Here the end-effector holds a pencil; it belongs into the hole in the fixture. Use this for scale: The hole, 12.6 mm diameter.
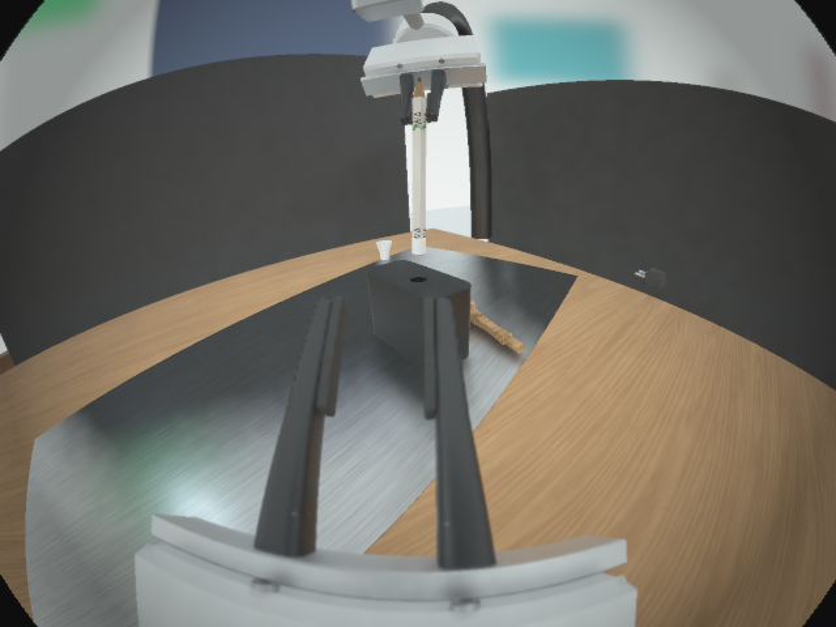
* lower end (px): (418, 254)
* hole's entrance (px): (418, 279)
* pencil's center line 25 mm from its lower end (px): (418, 221)
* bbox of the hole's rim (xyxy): [409, 276, 426, 282]
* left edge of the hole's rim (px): (409, 279)
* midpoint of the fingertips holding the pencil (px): (418, 119)
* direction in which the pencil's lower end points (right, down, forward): [0.00, 0.88, 0.48]
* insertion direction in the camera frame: [0.04, 0.88, 0.47]
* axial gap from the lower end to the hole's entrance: 19 mm
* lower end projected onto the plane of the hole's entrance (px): (419, 277)
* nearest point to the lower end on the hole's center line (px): (417, 255)
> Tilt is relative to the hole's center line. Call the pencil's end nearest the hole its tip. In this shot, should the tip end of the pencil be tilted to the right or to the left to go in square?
It should be tilted to the right.
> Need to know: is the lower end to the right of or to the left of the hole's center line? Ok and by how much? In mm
1 mm right
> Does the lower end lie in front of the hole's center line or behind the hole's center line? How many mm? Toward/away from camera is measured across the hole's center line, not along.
Can't tell exactly from this view: somewhere between 2 mm in front and 10 mm behind. I'd look again from closer, or from another side.
